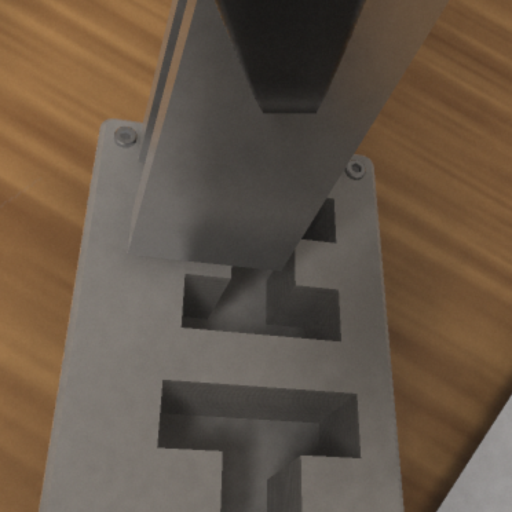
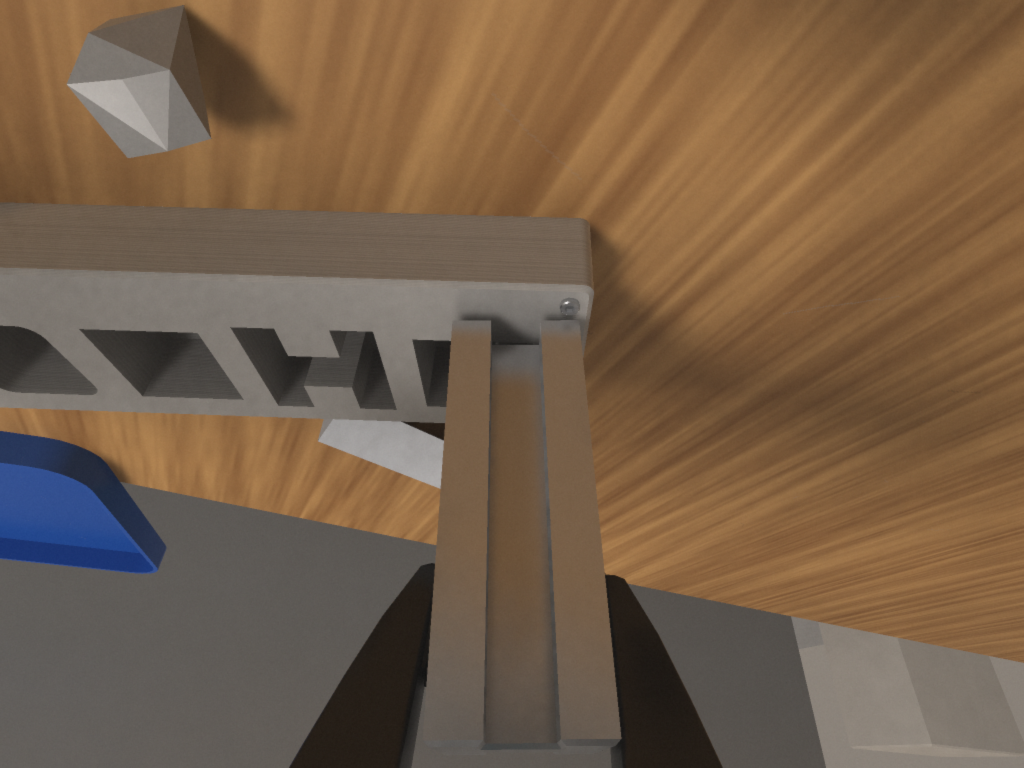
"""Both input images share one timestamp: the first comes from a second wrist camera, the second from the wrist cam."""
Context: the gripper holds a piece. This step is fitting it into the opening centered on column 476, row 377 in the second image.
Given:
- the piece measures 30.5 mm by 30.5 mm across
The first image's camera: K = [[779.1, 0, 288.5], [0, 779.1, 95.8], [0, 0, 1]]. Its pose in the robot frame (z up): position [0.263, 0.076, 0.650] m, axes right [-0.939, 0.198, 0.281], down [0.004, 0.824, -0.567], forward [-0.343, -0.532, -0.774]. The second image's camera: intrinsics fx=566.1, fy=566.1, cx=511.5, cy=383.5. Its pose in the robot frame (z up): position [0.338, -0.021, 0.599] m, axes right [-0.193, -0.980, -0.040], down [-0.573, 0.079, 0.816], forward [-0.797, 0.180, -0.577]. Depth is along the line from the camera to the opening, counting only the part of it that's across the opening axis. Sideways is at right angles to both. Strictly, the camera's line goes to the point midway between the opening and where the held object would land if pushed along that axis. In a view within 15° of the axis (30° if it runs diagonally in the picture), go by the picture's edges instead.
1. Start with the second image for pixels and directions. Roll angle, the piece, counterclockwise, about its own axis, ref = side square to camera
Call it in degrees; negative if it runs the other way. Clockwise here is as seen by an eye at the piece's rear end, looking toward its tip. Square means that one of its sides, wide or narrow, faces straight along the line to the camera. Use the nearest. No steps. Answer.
-0.8
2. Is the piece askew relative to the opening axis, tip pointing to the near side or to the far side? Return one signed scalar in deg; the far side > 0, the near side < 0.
+0.2
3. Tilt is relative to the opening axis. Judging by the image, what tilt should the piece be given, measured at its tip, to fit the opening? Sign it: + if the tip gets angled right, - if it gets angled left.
2.7°
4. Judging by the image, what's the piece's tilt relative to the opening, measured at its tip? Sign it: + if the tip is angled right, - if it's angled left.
-2.7°
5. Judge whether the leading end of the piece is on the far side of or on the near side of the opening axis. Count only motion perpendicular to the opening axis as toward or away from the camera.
near side
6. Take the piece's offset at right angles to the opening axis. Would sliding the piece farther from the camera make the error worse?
No
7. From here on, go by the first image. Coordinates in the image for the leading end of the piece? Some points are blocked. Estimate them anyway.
[208, 197]
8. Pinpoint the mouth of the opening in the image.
[263, 257]
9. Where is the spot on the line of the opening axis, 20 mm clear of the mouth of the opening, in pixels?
[291, 214]
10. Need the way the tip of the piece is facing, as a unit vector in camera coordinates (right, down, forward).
[-0.28, 0.60, 0.75]
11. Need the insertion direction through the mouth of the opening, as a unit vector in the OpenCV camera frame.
[-0.28, 0.57, 0.77]
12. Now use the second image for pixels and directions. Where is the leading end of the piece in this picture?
[515, 356]
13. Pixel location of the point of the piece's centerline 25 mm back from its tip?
[516, 439]
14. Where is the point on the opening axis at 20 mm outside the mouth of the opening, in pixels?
[470, 438]
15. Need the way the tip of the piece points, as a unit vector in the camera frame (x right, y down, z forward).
[-0.01, -0.82, 0.58]
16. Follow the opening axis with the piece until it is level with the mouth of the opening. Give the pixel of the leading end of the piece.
[515, 351]
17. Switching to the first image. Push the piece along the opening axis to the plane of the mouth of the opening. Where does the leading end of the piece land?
[206, 202]
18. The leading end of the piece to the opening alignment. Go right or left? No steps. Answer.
right
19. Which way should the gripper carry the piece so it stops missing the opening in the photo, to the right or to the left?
It should carry it to the right.
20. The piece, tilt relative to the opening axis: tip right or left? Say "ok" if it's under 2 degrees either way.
ok
